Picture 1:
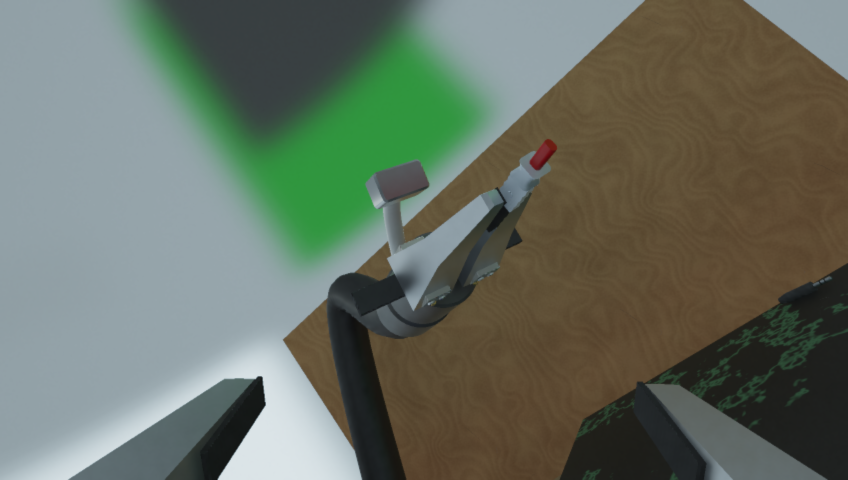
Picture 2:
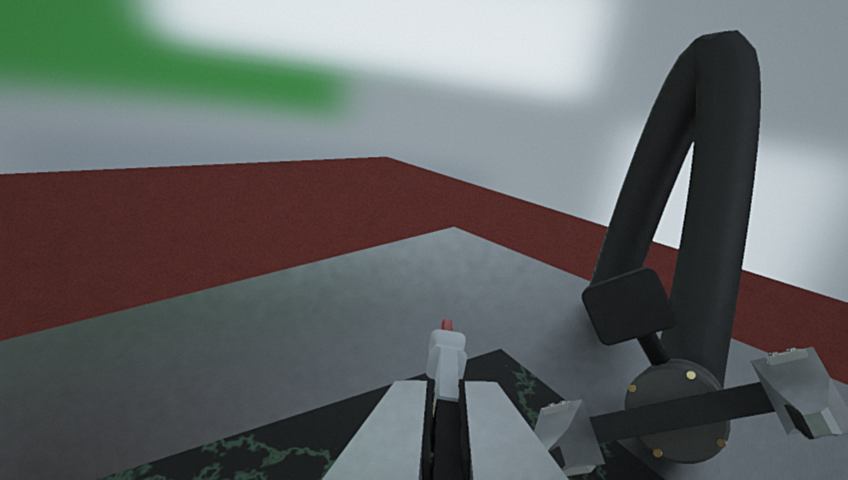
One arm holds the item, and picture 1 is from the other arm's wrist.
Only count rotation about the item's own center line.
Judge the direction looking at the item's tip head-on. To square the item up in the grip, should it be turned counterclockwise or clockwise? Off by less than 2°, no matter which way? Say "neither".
Clockwise
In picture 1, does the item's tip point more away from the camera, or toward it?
Toward
